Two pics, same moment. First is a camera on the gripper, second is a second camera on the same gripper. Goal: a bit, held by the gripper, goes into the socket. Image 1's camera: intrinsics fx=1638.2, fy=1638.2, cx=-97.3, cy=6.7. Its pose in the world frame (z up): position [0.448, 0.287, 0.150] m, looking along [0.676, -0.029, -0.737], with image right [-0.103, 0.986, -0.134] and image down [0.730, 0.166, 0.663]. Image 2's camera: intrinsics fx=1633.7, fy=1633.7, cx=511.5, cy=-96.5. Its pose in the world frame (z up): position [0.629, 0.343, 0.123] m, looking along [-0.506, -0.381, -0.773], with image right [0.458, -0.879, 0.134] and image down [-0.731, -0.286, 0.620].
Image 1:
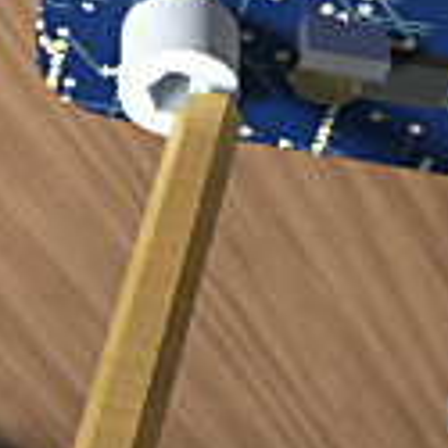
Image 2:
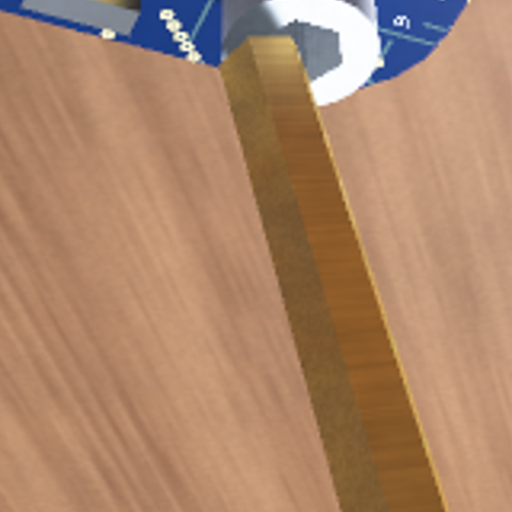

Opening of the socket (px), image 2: (301, 52)

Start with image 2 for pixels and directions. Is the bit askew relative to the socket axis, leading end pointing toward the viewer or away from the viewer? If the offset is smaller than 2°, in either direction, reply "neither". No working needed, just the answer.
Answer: Toward

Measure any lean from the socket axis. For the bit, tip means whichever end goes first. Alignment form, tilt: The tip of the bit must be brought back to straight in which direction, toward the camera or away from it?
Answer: The tip must be brought back 2° away from the camera.
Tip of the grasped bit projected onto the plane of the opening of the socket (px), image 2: (260, 44)
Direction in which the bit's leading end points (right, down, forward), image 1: [0.33, -0.65, 0.69]
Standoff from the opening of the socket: 2 mm

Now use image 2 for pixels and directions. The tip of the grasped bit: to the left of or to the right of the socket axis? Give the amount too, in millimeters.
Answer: Left, 3 mm
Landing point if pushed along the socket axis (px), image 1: (211, 97)
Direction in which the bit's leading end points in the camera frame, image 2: [-0.32, -0.63, 0.71]
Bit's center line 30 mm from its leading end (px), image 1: (138, 367)

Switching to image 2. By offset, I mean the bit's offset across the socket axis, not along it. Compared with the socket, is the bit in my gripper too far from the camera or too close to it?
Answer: It's too close to the camera.

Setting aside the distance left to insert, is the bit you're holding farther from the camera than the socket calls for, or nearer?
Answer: Nearer
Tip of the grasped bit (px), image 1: (211, 110)
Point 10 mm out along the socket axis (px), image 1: (178, 172)

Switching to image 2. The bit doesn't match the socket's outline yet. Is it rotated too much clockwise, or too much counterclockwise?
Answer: It's rotated too much counterclockwise.

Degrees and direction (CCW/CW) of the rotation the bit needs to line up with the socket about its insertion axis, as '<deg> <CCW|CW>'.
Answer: 10 CW
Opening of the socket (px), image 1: (179, 94)
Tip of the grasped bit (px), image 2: (260, 61)

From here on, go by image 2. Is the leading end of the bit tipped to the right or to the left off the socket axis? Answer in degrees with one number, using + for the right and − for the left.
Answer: -11
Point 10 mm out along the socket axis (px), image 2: (306, 156)
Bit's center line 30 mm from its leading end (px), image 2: (372, 432)

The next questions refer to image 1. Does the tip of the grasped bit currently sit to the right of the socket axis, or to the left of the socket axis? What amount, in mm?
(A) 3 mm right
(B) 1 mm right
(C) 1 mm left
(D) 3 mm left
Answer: A

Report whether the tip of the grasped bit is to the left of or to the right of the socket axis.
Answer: Right
